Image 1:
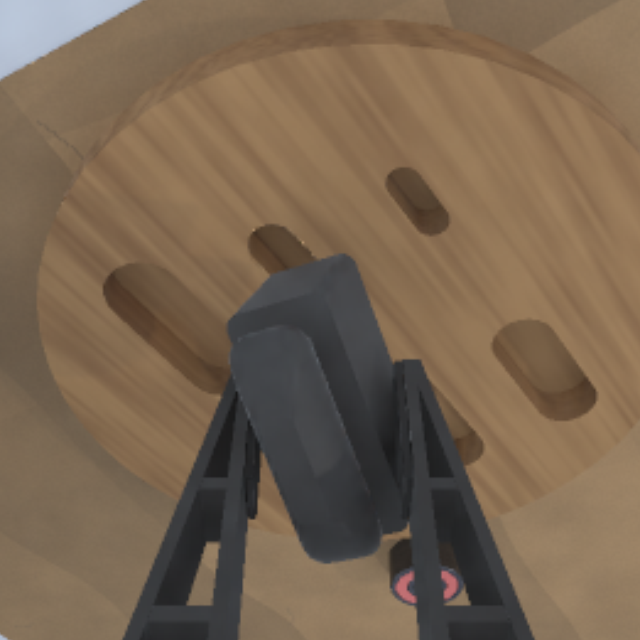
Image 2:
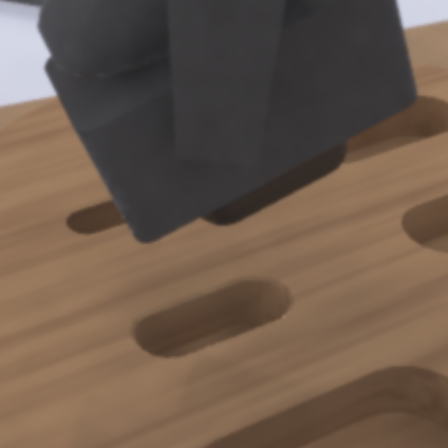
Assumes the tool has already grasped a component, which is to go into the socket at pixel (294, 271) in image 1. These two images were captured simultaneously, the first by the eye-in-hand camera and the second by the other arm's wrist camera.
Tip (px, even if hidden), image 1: [356, 351]
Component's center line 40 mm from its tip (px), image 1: [307, 446]
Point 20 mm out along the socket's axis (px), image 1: [292, 334]
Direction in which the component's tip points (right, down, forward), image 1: [0.23, -0.30, 0.93]
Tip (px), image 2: [273, 179]
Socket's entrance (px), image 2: [213, 314]
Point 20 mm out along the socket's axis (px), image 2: [220, 207]
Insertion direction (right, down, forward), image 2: [-0.02, 0.79, 0.61]
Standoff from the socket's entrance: 16.7 mm
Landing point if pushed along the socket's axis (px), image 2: [264, 266]
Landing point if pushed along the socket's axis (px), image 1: [354, 299]
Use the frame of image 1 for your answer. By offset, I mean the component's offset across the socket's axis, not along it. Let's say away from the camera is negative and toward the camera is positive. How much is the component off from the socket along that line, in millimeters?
-7.7 mm
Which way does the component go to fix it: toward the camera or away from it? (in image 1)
Toward the camera, 7.7 mm.
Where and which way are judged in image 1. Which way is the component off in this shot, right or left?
It's off to the right.
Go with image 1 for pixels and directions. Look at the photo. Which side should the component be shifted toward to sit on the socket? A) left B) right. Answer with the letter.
A
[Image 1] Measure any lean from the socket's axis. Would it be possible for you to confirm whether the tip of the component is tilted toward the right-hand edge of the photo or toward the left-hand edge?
It is tilted toward the right-hand edge.
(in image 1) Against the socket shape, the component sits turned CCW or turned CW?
CW
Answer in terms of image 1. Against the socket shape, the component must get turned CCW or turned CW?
CCW
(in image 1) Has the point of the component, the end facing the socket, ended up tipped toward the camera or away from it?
Away from it
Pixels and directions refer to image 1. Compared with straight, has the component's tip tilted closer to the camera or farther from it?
Farther from the camera.
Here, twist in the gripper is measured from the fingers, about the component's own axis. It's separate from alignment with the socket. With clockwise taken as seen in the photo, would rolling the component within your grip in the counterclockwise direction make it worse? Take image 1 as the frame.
Yes
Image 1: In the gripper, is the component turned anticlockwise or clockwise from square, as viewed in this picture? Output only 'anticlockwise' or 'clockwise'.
anticlockwise
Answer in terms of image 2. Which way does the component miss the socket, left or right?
right
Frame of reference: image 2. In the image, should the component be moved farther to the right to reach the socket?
No
